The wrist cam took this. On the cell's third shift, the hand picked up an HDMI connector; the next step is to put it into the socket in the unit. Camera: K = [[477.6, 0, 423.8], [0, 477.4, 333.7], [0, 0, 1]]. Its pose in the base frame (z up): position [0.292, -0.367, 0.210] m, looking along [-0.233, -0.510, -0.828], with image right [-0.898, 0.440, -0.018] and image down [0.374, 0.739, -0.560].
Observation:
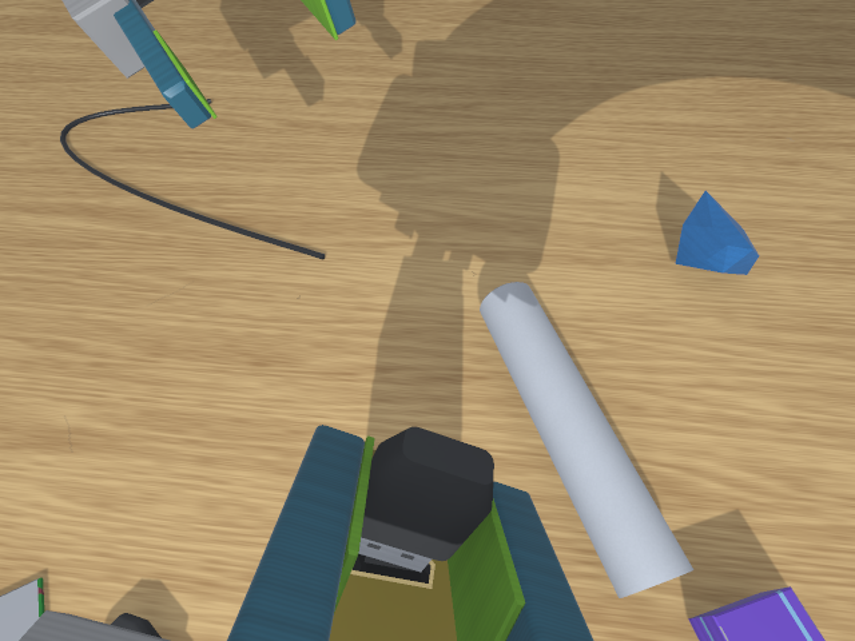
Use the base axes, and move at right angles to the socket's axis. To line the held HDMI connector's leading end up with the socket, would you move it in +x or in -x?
-x
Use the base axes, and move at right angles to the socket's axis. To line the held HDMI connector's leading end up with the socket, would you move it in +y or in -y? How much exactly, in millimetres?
1 mm +y
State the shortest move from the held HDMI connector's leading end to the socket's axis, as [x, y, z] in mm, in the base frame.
[-0.7, 0.6, 0.0]
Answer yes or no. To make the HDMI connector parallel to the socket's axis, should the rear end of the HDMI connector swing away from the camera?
no
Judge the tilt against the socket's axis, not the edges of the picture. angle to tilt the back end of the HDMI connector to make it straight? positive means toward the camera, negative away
+3°
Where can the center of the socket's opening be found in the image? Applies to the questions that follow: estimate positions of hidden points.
[392, 562]
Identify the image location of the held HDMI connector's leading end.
[386, 549]
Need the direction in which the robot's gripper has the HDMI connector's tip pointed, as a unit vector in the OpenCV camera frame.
[-0.34, 0.71, 0.62]
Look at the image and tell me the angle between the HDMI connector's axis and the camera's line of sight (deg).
29
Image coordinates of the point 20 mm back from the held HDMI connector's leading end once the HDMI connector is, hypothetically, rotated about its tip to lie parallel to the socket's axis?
[378, 508]
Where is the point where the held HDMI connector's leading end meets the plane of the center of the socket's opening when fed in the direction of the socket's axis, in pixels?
[388, 561]
